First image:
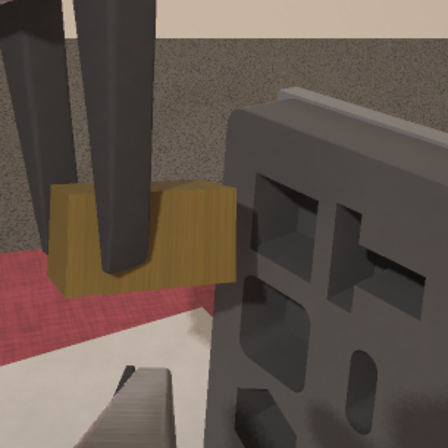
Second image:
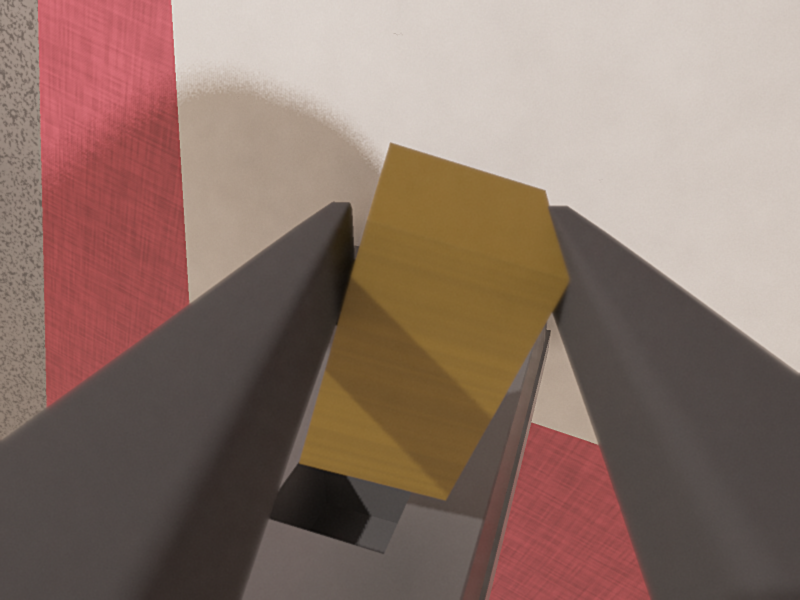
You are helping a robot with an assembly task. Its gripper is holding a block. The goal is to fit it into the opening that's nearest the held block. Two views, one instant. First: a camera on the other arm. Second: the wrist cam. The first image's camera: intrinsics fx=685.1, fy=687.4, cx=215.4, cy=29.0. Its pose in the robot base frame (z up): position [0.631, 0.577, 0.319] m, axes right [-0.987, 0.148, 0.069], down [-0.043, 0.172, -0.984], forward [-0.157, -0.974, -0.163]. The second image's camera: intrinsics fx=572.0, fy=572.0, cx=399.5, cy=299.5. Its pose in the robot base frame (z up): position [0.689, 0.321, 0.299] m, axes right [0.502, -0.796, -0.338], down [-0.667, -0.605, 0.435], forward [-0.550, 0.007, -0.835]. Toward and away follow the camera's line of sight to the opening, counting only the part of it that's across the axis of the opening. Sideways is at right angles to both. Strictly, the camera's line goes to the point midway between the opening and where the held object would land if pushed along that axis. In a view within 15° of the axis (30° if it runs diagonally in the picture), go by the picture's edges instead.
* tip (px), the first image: (217, 227)
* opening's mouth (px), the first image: (282, 225)
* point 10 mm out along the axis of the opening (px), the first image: (266, 231)
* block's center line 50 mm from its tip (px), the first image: (103, 234)
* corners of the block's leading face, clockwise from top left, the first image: (202, 179), (236, 188), (235, 281), (200, 263)
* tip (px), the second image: (381, 424)
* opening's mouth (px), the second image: (348, 485)
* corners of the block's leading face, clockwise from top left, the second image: (328, 360), (448, 393), (445, 500), (298, 463)
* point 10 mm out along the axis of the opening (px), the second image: (346, 460)
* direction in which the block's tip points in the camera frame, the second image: [-0.27, 0.77, 0.58]
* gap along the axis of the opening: 27.7 mm
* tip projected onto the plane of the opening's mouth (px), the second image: (383, 500)
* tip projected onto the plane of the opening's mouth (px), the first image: (263, 212)
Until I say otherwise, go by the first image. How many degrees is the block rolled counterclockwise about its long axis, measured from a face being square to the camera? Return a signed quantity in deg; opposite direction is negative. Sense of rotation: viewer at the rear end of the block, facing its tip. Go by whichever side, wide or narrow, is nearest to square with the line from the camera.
-10
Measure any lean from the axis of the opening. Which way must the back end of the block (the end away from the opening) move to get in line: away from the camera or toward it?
Toward it
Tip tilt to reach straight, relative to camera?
14° away from the camera.
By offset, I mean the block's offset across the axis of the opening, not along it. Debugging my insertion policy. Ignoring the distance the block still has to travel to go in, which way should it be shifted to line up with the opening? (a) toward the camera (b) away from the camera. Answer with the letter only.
a
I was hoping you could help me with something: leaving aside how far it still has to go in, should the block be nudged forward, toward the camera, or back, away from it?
forward
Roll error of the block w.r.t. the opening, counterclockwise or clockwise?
counterclockwise
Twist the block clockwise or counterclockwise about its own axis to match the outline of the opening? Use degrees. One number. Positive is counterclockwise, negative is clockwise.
-16
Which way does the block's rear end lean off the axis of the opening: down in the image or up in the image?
up
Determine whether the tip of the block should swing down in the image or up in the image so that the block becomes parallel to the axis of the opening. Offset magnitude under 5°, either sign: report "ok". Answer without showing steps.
up
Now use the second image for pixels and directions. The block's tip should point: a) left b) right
b
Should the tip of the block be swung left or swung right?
It should be swung right.
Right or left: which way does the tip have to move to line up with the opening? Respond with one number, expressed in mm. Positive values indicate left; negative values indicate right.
10.3
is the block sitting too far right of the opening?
yes
